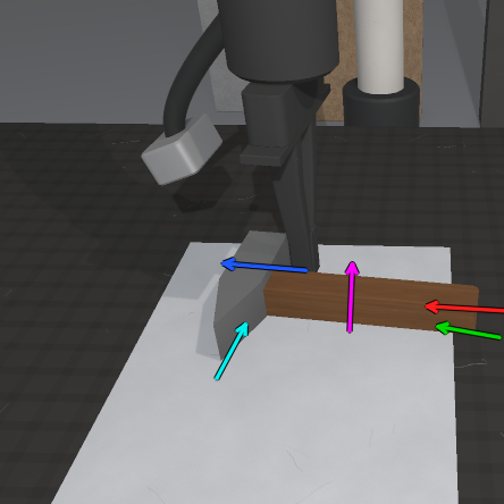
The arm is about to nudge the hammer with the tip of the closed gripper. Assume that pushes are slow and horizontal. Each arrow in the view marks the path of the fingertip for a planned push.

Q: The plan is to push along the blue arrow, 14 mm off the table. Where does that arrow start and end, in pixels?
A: From [306, 270] to [223, 263]

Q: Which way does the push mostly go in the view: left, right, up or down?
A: left

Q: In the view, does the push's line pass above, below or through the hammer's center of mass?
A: Above it

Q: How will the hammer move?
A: It slides, and turns counterclockwise by about 45° (seen from above).
